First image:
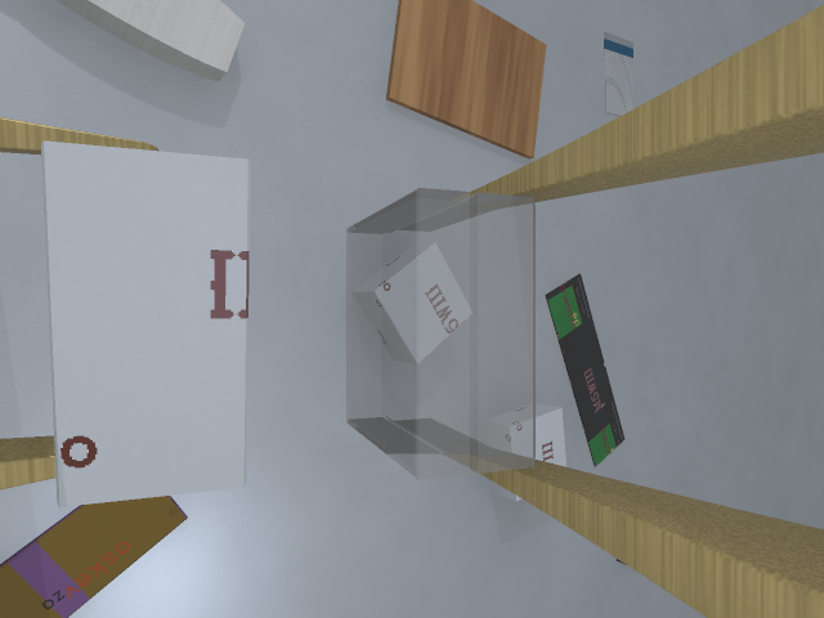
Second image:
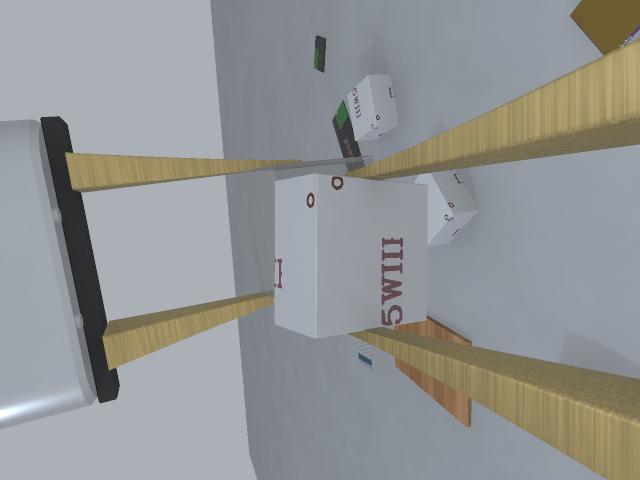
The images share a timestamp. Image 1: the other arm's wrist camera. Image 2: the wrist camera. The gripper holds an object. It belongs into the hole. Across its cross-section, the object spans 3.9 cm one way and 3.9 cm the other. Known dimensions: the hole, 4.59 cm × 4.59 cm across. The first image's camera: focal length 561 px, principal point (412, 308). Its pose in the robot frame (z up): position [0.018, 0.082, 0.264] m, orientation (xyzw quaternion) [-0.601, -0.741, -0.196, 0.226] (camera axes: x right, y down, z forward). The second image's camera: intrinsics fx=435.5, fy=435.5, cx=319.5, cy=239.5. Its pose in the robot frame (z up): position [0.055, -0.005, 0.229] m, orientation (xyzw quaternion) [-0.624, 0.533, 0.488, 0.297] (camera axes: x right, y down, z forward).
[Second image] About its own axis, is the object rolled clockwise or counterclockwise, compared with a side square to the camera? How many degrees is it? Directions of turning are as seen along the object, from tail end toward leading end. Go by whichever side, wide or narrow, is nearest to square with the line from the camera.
Counterclockwise, 4 degrees
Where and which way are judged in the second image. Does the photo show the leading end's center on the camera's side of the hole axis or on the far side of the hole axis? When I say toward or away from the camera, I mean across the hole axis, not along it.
Camera's side
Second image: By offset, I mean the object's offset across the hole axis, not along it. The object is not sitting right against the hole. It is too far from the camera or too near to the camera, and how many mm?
Too near to the camera, by 23 mm.
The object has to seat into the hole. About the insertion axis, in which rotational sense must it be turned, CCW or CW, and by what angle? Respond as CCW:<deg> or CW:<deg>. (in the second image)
CCW:10
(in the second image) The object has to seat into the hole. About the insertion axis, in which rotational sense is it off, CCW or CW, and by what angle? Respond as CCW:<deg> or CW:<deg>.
CW:10
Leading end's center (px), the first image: (238, 303)
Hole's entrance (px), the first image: (374, 329)
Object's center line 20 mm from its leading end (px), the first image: (85, 303)
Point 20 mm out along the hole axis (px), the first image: (276, 330)
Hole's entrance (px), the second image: (335, 223)
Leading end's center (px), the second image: (331, 251)
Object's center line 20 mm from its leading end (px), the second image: (377, 254)
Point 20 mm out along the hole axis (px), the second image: (370, 222)
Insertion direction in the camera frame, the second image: [-0.58, -0.02, 0.82]
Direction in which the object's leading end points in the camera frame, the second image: [-0.58, -0.02, 0.82]
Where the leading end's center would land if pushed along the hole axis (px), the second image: (283, 248)
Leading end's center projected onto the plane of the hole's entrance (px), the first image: (417, 304)
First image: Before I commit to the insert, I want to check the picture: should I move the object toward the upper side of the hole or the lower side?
Move it toward the lower side in the picture.
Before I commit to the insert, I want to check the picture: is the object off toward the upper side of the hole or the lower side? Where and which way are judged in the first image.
It's off toward the upper side in the picture.
